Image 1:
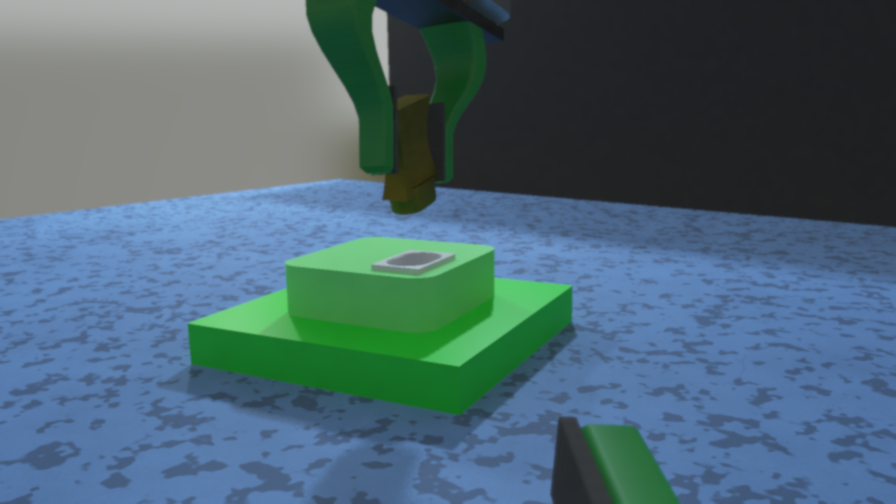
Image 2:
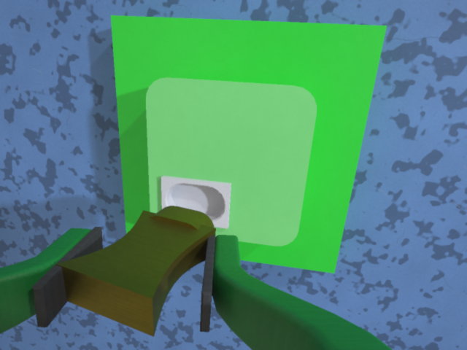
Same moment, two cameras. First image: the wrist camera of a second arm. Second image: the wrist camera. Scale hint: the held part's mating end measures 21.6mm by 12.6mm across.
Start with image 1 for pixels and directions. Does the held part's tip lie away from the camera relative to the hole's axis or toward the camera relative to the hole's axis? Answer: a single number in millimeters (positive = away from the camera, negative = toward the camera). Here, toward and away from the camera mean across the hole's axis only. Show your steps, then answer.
Image 1: tip at (414, 205), hole at (414, 258)
Image 2: tip at (187, 224), hole at (194, 203)
Let g be the gap along the axis, d the offset away from image 1's camera, and s the offset to the right in image 1
s ≈ 0.5 mm
In image 1 it looks 19.8 mm out along the axis: 0.98 g + 0.21 d = 19.8
In image 2 it looks 7.3 mm out along the axis: 0.48 g - 0.76 d + 0.44 s = 7.3
Solving: g = 19.6 mm, d = 3.0 mm
=> 3.0

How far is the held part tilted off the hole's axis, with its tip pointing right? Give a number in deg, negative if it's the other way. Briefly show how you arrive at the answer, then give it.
Tip at (414, 205)
30 mm back along its center line: (403, 125)
If it were straight, that would be at (412, 123)
The difference has a component of 8.6 px left
At about 2.78 px/mm, that's 8.6 / 2.78 = 3.1 mm
Its rear end leans asin(3.1 / 30) = 6° that way, so its tip points right
=> 6

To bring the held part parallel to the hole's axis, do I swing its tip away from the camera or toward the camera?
toward
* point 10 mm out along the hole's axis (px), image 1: (413, 232)
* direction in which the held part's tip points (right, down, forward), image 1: [0.11, 0.92, 0.37]
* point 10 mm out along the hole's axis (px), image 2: (187, 213)
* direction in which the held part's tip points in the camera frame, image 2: [0.35, -0.28, 0.89]
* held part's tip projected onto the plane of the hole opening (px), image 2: (201, 201)
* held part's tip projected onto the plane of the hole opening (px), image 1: (415, 257)

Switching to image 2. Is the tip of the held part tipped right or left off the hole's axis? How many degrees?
right, 12°
